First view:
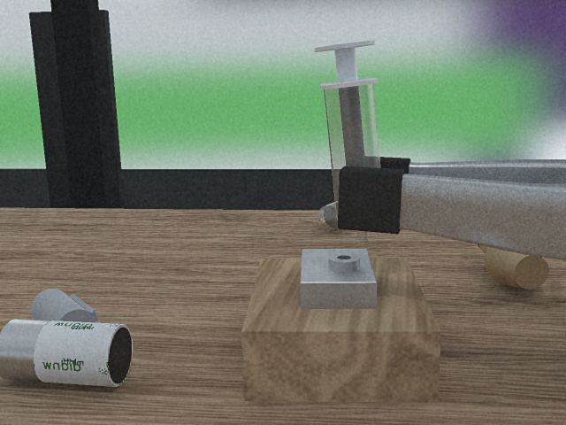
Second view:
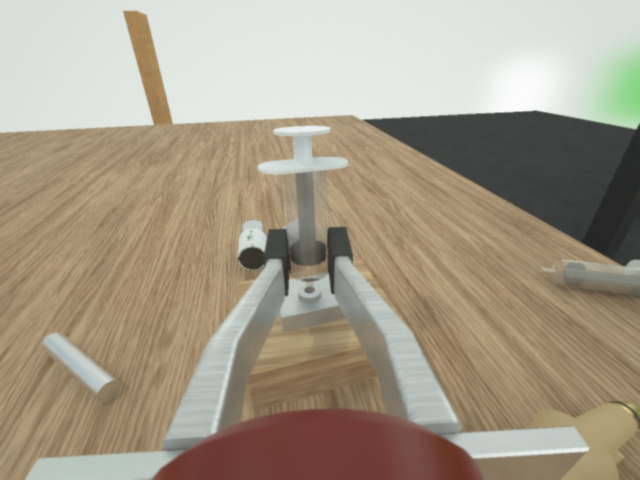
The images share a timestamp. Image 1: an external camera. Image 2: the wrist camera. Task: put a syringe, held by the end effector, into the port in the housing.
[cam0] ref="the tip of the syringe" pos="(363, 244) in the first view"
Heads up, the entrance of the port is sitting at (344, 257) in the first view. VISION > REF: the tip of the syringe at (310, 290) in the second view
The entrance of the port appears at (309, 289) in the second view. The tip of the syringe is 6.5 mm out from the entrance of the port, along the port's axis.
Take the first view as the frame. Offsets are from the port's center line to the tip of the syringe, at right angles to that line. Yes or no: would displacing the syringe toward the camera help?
No
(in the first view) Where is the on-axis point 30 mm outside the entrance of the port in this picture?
(344, 191)
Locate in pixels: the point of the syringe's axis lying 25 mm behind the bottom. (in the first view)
(358, 188)
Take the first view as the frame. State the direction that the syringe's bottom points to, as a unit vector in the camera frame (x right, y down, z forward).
[0.12, 0.97, 0.22]
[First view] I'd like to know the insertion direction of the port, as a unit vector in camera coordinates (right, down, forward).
[0.02, 0.97, 0.23]
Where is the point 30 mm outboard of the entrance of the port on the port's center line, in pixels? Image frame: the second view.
(307, 247)
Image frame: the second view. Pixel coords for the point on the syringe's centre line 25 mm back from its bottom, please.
(308, 250)
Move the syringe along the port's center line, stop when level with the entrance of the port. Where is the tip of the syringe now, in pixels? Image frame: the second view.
(310, 299)
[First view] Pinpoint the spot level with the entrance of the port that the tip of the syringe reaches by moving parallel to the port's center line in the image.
(363, 258)
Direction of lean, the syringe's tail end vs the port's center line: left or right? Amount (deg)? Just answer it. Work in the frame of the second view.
1° left
